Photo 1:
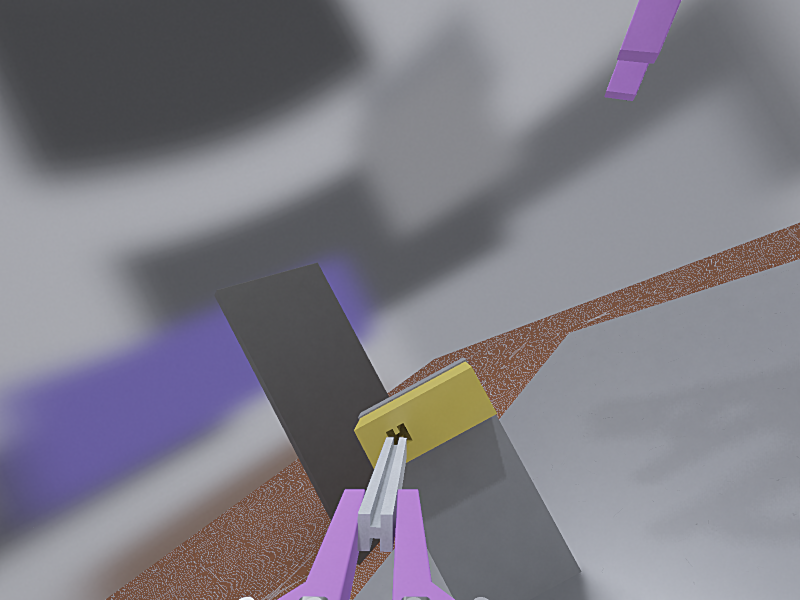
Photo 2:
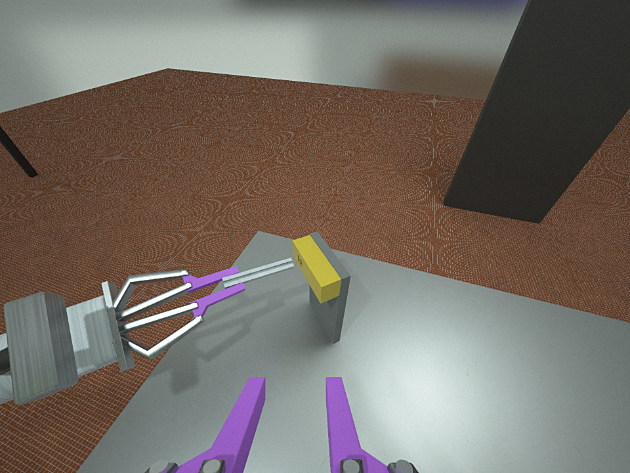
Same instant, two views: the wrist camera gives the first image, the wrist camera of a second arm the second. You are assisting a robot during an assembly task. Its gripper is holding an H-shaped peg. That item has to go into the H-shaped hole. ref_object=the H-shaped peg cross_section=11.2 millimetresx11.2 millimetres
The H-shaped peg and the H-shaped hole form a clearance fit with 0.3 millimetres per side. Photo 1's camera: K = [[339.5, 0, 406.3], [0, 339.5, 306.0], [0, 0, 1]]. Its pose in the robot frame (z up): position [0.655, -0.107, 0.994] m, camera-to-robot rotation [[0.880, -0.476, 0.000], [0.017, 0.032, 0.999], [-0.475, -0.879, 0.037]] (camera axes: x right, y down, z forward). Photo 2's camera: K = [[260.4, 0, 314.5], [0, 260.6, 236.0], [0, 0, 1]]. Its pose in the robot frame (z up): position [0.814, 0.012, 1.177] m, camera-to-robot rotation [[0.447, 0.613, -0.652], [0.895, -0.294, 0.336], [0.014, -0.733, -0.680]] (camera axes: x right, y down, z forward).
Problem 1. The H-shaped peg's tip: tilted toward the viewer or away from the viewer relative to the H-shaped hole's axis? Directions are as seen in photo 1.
Away
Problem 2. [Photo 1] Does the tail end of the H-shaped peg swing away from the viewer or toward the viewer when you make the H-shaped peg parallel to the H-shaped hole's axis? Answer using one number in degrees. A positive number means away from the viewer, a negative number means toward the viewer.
+2.9
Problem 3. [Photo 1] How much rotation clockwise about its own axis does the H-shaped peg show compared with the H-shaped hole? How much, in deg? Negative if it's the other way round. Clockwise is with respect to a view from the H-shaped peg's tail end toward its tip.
+28.4
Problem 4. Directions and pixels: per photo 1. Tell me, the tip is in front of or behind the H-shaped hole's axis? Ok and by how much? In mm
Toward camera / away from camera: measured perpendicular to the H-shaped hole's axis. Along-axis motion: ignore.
3.0 mm behind
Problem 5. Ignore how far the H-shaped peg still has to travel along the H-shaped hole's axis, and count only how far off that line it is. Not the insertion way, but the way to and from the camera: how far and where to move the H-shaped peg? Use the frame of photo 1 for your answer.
3.0 mm closer to the camera
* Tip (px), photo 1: (396, 447)
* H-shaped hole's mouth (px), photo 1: (399, 436)
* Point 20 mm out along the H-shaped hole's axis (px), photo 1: (397, 449)
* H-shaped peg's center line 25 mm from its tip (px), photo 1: (392, 464)
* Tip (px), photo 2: (291, 263)
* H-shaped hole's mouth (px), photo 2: (299, 260)
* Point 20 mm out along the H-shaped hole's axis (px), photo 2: (284, 266)
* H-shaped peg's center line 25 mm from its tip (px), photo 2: (272, 268)
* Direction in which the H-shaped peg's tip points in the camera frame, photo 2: [0.89, -0.24, 0.38]
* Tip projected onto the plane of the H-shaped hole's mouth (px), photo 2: (299, 260)
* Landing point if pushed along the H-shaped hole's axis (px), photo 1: (397, 441)
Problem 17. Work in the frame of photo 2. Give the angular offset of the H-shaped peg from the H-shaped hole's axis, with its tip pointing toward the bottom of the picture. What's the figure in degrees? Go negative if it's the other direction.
+2.6
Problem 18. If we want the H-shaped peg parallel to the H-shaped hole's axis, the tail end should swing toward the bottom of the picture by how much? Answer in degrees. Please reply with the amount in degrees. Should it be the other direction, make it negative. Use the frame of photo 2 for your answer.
+2.6
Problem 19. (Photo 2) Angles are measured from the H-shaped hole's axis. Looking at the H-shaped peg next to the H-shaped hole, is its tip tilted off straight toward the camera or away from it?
Its tip is tilted off away from the camera.
